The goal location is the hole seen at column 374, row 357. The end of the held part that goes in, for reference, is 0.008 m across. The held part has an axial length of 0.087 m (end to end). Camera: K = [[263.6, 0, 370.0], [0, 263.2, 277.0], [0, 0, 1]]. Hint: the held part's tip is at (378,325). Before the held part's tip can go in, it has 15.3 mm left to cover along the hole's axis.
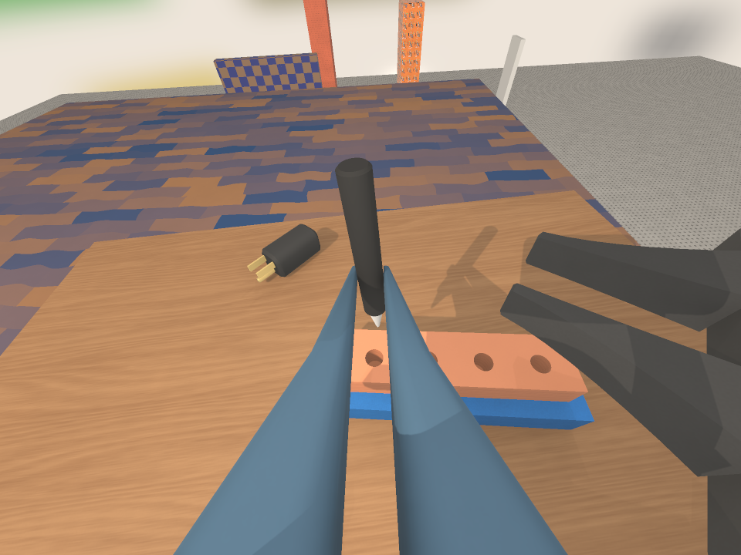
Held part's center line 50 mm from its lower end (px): (367,257)
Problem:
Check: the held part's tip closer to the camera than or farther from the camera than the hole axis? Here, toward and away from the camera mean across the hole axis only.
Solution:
Farther
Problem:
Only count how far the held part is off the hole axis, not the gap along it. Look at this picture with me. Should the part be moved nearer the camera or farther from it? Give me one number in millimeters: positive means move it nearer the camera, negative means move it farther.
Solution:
+11.1 mm
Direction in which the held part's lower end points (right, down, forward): [0.10, 0.67, 0.74]
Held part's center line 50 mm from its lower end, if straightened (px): (374,261)
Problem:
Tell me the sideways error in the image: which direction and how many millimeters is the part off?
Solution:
Right, 3.1 mm
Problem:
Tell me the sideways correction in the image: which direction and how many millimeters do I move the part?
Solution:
Left, 3.1 mm
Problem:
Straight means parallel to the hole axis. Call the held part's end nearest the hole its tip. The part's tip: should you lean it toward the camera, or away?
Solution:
away
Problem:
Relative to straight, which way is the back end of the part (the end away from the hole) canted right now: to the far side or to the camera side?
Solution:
Far side
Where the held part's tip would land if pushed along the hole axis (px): (378,338)
